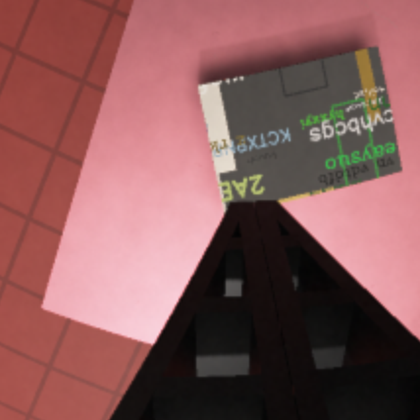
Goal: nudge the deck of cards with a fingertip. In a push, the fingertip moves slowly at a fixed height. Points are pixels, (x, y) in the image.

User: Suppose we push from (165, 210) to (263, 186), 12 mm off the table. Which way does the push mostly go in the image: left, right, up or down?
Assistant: right

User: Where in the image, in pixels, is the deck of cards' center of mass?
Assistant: (300, 129)

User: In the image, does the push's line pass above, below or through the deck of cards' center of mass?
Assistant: Below it

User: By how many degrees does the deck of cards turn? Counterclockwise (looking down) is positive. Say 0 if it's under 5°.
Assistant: 12
